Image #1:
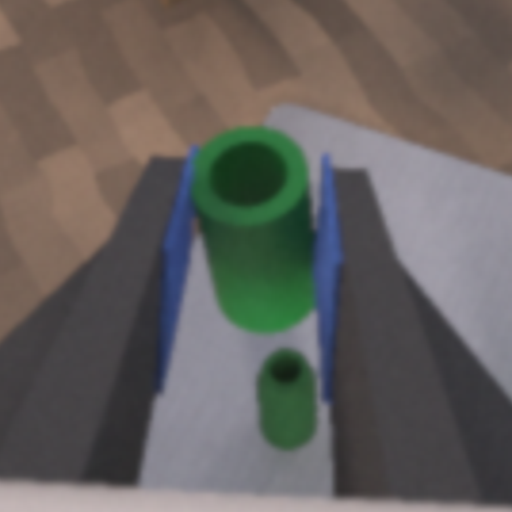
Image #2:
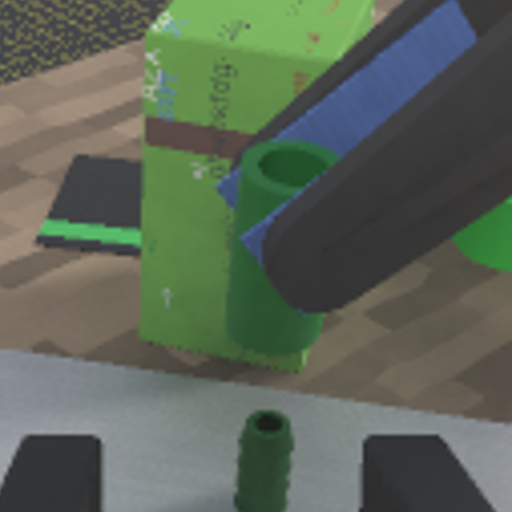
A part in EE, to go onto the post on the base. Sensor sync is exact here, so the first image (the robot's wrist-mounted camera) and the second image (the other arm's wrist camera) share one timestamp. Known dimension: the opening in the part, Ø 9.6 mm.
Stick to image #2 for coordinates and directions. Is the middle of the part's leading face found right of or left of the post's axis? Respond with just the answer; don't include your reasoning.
left
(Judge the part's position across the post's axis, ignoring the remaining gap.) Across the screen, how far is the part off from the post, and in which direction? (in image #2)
1.0 mm to the left
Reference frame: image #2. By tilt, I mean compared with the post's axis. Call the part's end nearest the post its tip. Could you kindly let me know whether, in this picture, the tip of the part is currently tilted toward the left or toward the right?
The tip is tilted toward the left.
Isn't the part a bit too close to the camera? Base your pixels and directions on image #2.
Yes
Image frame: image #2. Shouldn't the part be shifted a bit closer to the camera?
No
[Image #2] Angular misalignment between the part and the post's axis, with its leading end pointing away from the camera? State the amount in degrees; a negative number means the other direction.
2.8
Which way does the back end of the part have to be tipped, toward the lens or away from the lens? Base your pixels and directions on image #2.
Away from the lens
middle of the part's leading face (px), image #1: (268, 286)
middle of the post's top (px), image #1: (285, 370)
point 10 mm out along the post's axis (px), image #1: (284, 335)
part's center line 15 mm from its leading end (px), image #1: (257, 225)
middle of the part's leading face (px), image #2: (271, 326)
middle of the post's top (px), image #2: (268, 423)
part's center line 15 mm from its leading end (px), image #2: (284, 238)
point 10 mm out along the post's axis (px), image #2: (273, 372)
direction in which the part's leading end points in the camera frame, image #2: [-0.07, 0.70, 0.72]
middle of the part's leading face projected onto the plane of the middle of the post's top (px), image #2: (261, 432)
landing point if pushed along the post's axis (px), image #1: (273, 359)
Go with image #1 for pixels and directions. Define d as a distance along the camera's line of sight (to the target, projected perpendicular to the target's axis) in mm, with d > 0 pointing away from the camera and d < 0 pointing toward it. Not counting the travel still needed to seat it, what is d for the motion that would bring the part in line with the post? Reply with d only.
-1.8
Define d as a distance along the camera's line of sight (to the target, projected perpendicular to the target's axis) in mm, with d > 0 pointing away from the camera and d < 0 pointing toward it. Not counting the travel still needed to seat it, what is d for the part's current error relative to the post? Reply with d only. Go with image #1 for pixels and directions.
1.8
